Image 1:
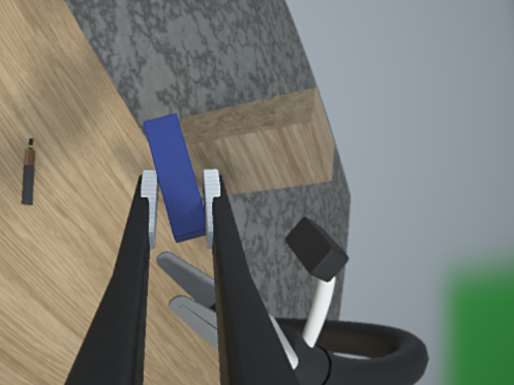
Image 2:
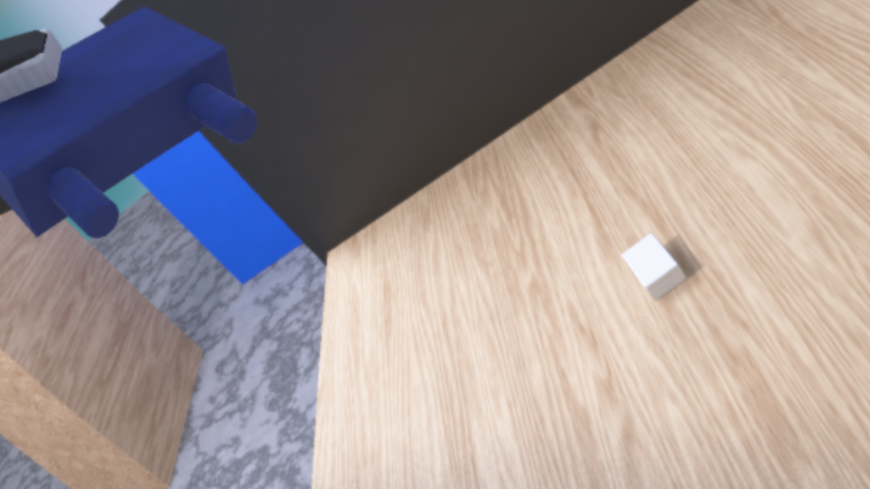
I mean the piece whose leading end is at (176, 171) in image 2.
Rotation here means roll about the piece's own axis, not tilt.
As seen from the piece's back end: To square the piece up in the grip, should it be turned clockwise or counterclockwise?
Clockwise
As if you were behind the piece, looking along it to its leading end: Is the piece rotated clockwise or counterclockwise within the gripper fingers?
Counterclockwise
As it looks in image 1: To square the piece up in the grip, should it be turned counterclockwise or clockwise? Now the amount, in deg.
Clockwise, 15 degrees
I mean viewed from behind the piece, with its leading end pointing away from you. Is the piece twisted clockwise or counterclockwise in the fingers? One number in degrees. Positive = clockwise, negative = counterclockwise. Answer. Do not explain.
-15
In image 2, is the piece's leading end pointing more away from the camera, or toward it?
Toward
